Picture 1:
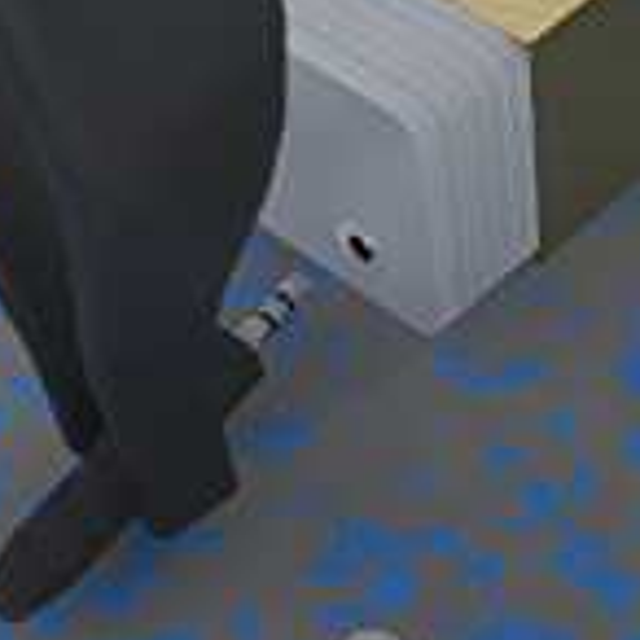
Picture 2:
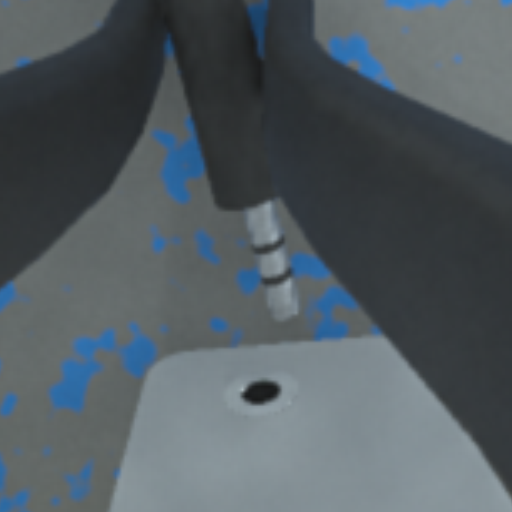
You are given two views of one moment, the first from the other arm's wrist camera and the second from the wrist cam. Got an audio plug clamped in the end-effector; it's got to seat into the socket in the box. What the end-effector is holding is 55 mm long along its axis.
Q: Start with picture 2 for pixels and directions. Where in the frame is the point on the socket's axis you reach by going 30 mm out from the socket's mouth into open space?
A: (234, 111)
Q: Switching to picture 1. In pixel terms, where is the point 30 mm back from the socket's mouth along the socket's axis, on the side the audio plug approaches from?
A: (177, 394)
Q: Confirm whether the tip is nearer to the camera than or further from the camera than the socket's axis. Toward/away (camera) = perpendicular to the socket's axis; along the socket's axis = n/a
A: further
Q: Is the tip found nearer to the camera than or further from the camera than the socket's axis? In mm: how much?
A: 4 mm further
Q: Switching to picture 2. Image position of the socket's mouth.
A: (261, 392)
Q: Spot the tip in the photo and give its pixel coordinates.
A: (287, 314)
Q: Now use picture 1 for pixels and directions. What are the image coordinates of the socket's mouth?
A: (360, 248)
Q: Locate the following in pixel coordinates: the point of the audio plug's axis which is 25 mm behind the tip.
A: (176, 417)
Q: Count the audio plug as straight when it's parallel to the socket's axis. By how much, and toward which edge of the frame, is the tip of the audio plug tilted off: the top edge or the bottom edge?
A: 7° toward the top edge
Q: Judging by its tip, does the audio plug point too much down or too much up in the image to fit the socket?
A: up
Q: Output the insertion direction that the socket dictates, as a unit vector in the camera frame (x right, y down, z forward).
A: [0.66, -0.59, 0.48]
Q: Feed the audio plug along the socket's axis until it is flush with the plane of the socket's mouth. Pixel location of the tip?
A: (343, 249)
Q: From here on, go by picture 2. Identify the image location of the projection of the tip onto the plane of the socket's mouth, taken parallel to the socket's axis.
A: (293, 376)
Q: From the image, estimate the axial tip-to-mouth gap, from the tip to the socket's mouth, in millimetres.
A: 7
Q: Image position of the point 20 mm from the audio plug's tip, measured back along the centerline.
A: (239, 136)
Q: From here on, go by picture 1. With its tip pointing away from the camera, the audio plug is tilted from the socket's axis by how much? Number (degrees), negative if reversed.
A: +6
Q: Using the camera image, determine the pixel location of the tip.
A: (304, 280)
